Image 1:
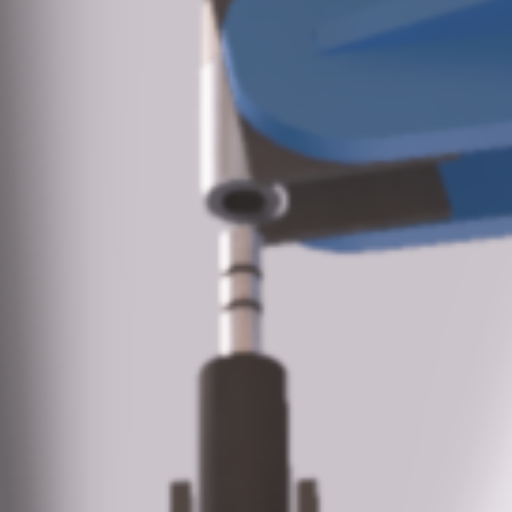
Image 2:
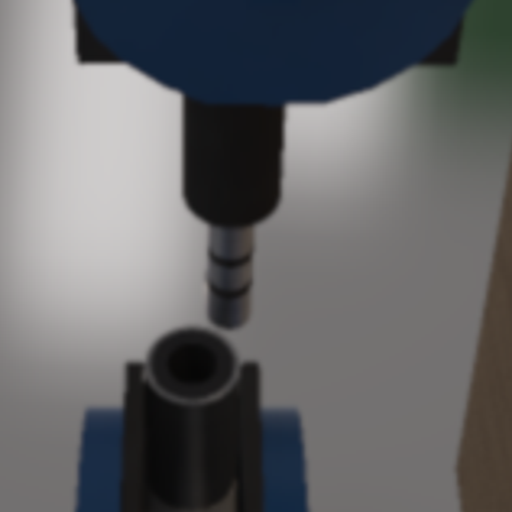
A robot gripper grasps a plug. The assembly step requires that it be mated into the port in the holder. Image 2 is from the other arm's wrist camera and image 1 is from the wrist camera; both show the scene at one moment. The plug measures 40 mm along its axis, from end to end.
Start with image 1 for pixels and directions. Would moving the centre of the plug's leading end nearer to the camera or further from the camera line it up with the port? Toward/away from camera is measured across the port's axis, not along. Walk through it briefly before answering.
Image 1: leading end at (241,234), port at (243,201)
Image 2: leading end at (228,316), port at (192,364)
Let g be the gap along the axis, d the offset away from image 1's camera, and s the offset to the right in image 1
s ≈ -0.2 mm
In image 1 it looks 2.9 mm out along the axis: 0.8 g + 0.6 d = 2.9
In image 2 it looks 2.8 mm across the axis (right is positive): -1.0 d = 2.8
Solving: g = 5.7 mm, d = -2.8 mm
Answer: Further

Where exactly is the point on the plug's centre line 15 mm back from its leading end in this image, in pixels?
(243,385)

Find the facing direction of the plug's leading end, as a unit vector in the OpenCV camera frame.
[-0.02, -0.75, 0.66]

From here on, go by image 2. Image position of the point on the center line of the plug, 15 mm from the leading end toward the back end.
(231,181)

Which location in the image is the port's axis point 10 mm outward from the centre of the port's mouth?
(192,282)

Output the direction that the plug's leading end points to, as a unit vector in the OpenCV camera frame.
[0.00, 0.78, 0.62]

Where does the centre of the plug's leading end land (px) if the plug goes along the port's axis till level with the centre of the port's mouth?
(227,362)

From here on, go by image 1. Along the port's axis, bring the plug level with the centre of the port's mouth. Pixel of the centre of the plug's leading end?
(241,182)

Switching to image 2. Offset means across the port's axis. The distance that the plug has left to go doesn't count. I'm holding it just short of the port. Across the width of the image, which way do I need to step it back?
To the left.

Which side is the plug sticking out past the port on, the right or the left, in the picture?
right
